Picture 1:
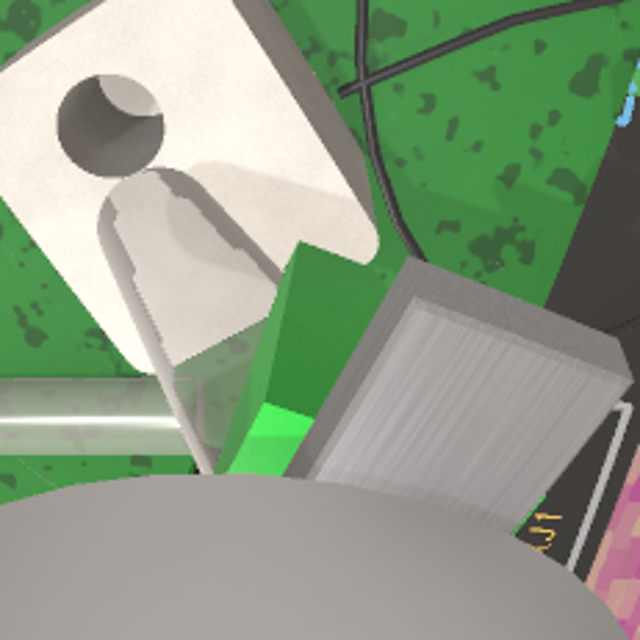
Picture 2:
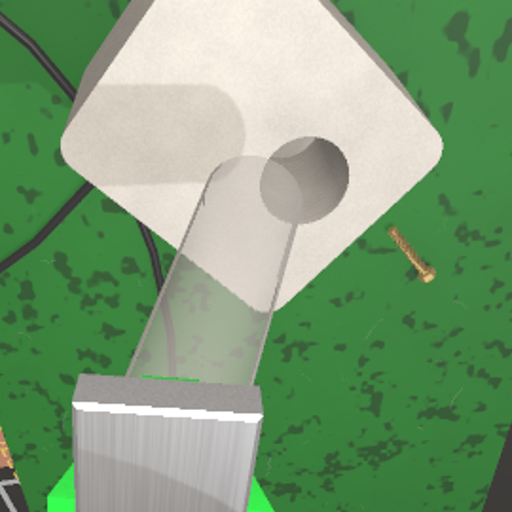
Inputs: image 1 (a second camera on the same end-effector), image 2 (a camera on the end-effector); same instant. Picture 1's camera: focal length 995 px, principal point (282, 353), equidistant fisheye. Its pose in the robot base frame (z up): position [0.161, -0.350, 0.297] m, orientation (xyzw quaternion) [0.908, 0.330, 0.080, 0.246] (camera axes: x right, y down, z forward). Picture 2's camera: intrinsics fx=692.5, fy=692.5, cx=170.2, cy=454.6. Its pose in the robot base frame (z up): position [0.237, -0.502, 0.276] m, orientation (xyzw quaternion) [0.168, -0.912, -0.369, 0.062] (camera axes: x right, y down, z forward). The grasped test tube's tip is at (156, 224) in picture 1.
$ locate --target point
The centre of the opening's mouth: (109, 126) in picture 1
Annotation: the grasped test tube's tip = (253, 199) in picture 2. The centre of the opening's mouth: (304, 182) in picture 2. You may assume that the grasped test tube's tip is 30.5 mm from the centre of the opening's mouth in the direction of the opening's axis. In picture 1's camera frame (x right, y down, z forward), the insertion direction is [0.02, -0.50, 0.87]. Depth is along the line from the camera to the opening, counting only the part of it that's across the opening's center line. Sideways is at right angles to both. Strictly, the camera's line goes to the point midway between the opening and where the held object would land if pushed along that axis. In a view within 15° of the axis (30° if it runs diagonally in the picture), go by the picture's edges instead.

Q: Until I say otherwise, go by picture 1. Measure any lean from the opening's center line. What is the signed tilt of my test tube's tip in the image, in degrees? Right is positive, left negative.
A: -13°
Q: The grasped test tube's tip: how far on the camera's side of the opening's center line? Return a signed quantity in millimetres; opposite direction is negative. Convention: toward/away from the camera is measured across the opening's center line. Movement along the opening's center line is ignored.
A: -5.4
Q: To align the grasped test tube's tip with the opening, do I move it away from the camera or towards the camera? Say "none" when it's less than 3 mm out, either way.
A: Towards
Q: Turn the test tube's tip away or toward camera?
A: toward
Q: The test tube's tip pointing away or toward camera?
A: away
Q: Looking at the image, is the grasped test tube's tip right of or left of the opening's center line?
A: Right
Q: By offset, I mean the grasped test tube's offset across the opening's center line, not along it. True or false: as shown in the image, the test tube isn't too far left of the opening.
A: True
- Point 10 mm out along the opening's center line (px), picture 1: (102, 139)
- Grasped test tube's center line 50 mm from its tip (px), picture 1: (206, 301)
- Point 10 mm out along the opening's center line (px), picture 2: (308, 196)
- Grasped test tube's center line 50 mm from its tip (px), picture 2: (208, 329)
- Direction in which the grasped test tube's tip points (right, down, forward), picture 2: [0.27, -0.79, 0.54]
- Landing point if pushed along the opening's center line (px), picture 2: (245, 155)
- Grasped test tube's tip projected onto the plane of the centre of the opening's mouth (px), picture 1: (172, 177)
